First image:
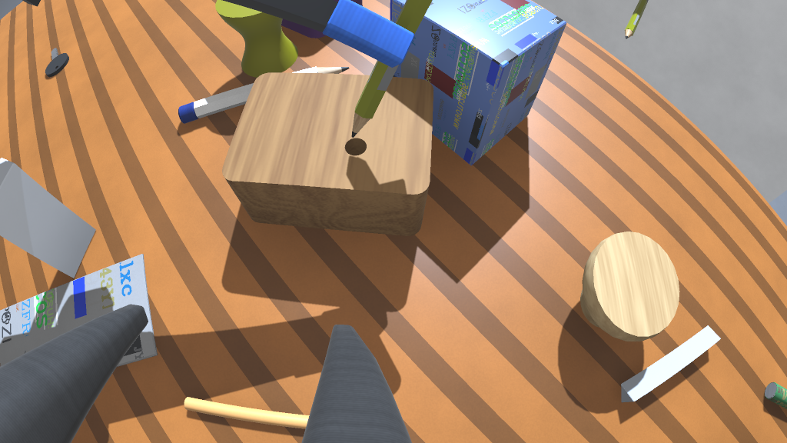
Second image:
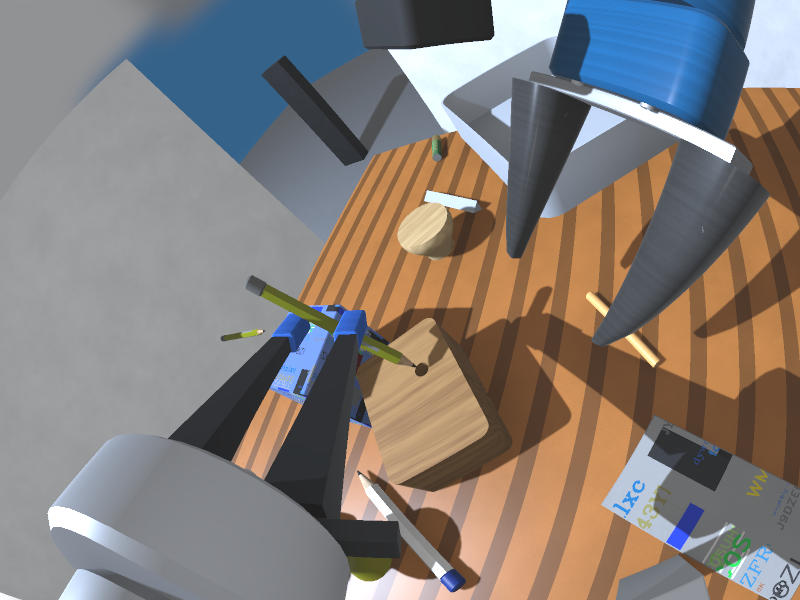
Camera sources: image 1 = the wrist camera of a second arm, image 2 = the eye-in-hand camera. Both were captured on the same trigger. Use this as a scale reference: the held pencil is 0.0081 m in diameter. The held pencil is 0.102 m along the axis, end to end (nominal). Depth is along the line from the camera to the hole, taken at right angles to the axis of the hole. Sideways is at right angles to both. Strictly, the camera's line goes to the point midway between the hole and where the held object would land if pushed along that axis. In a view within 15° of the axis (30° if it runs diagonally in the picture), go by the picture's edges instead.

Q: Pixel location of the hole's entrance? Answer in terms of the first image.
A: [355, 146]

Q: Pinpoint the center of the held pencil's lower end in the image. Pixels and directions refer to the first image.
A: [352, 136]

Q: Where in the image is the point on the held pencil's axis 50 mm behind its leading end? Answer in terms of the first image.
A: [407, 22]

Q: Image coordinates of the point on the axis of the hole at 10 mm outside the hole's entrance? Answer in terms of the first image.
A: [354, 131]

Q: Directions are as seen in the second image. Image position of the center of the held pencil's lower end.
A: [416, 367]

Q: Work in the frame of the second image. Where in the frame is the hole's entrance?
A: [421, 369]

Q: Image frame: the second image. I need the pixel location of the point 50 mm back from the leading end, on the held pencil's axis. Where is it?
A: [335, 327]

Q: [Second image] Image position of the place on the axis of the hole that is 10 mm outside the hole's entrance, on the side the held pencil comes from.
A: [412, 362]

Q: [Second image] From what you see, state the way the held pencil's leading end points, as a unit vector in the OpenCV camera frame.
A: [0.85, 0.46, 0.25]

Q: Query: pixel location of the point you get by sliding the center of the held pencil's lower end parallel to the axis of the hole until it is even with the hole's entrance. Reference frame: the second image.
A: [421, 370]

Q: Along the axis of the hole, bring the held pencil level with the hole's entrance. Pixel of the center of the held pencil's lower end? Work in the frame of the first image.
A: [353, 145]

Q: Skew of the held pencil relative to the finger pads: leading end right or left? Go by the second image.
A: right

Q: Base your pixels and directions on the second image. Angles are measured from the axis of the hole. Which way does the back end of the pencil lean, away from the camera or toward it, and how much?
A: Away from the camera, 29 degrees.

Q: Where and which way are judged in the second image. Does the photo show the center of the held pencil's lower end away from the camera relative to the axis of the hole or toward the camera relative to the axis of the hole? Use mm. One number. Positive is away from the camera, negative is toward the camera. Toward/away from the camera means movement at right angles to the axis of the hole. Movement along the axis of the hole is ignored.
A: -0.7

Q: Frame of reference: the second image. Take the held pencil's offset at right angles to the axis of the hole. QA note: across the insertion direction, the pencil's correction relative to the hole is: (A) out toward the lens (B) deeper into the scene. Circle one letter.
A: B
